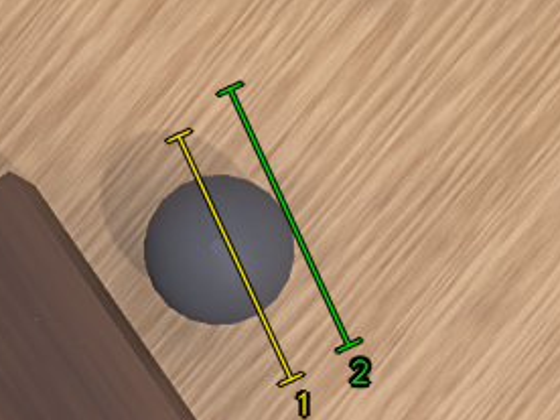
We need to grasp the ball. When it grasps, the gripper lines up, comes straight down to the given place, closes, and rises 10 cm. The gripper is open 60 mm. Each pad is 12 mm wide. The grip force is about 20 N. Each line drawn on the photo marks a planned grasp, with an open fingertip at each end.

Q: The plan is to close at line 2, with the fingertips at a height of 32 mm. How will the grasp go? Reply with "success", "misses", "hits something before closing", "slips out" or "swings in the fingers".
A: misses
